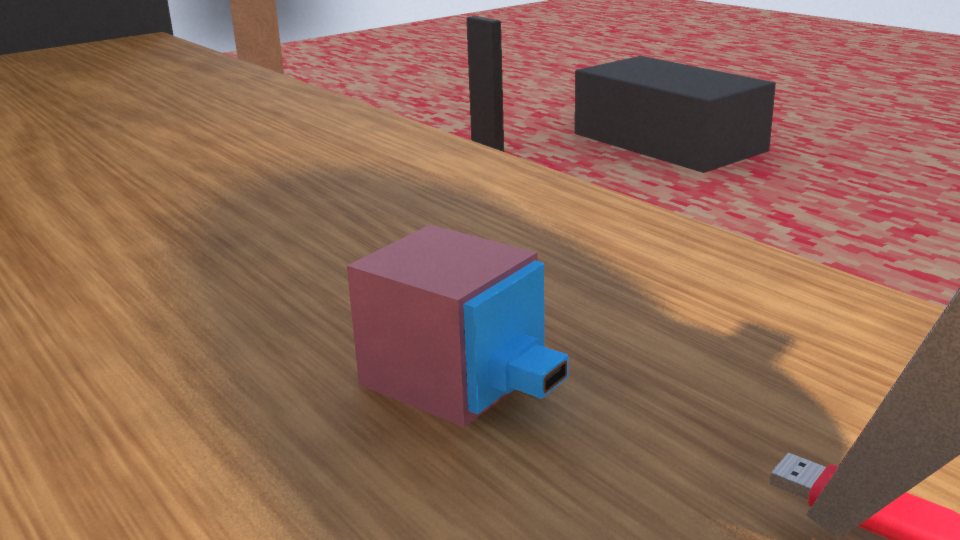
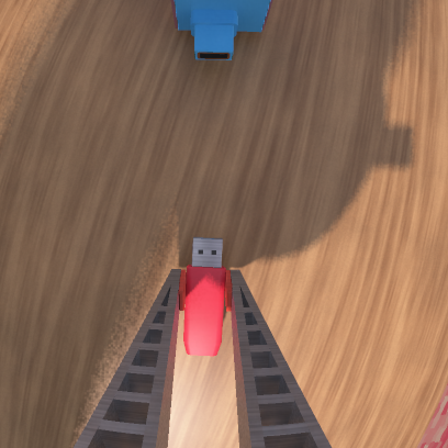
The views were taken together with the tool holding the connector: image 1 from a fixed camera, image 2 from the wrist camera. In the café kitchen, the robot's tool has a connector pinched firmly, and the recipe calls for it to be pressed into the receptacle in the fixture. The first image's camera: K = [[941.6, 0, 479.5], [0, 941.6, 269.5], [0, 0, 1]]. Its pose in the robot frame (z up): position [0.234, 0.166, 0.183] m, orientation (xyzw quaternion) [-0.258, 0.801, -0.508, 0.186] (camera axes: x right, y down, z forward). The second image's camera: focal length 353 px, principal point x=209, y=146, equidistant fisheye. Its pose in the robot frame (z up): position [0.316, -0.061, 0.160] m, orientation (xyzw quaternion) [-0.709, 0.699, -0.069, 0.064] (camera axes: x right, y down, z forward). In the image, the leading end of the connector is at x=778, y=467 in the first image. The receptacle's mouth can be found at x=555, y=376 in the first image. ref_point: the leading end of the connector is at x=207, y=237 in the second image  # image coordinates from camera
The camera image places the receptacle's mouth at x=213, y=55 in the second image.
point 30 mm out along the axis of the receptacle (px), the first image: x=635, y=403
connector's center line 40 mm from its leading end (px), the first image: x=922, y=525
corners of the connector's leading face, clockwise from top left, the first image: x=787, y=451, x=785, y=464, x=768, y=484, x=770, y=471
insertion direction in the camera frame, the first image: [-0.80, -0.23, 0.56]
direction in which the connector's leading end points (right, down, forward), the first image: [-0.77, -0.26, 0.58]
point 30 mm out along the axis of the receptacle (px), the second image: x=212, y=121
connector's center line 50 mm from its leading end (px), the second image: x=201, y=350
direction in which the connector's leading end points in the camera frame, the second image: [0.05, -0.99, 0.16]
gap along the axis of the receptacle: 7.8 cm
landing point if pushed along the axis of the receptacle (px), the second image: x=210, y=59
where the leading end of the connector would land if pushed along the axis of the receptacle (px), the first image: x=553, y=388

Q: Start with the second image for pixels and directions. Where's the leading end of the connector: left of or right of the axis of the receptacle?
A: left

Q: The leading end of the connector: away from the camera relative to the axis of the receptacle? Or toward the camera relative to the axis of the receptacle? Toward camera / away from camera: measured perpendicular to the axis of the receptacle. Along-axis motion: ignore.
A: away

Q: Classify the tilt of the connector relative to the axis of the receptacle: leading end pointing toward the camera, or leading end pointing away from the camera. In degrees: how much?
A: toward, 1 degree

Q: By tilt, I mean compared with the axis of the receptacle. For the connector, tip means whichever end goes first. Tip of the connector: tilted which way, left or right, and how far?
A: 2° to the right

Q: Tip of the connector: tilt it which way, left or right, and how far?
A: 2° to the left
